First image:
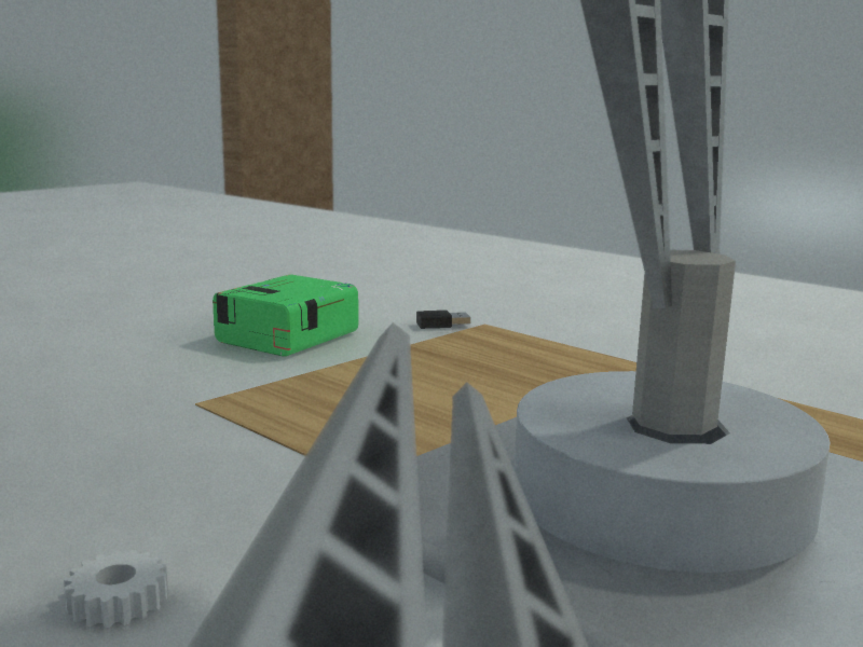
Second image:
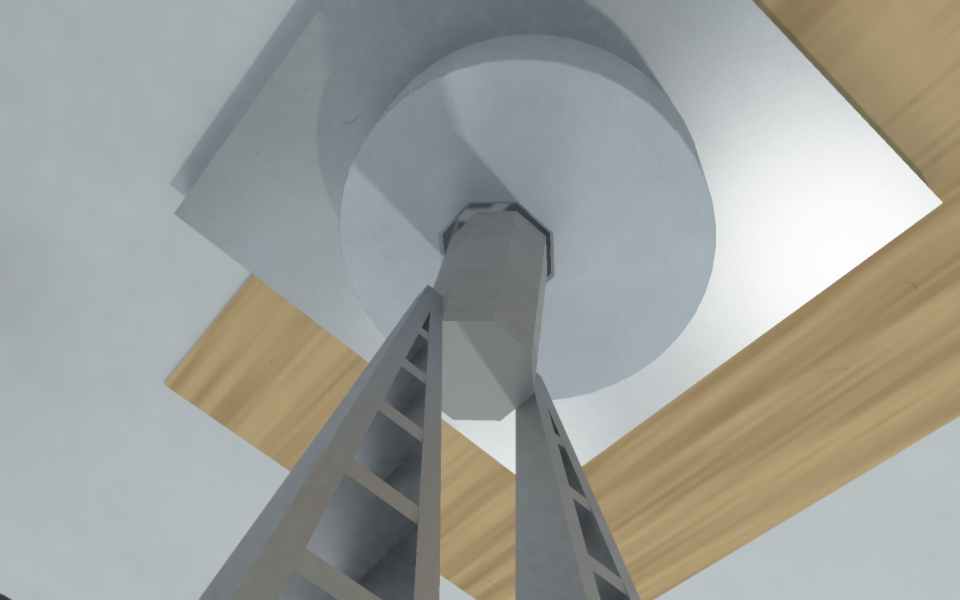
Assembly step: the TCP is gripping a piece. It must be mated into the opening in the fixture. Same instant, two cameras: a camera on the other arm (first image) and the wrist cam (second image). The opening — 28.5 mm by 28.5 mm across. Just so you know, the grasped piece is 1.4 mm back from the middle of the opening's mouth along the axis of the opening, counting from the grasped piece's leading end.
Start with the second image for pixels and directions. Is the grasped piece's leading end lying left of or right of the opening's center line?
Right
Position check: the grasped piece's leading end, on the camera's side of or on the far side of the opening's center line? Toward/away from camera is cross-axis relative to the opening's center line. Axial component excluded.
Camera's side
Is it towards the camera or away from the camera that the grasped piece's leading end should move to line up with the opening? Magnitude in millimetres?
1 mm away
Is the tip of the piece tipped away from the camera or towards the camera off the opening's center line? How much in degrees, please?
0.3° towards
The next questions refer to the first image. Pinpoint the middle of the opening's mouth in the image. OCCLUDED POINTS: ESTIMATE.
[677, 425]
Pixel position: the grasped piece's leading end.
[674, 420]
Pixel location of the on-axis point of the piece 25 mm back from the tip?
[681, 345]
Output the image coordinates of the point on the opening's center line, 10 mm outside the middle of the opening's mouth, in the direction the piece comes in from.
[679, 396]
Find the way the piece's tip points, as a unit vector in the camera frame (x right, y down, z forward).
[-0.02, 0.97, 0.25]
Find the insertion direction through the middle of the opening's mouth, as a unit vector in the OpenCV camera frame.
[-0.02, 0.97, 0.26]
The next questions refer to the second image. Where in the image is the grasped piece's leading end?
[499, 254]
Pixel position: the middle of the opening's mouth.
[496, 255]
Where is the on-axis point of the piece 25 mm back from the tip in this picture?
[488, 302]
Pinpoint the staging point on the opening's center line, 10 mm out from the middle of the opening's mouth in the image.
[492, 272]
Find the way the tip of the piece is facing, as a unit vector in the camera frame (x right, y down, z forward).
[0.13, -0.50, 0.86]
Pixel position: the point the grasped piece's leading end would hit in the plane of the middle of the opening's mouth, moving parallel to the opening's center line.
[500, 252]
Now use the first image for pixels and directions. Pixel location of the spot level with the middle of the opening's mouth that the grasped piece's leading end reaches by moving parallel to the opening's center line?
[673, 424]
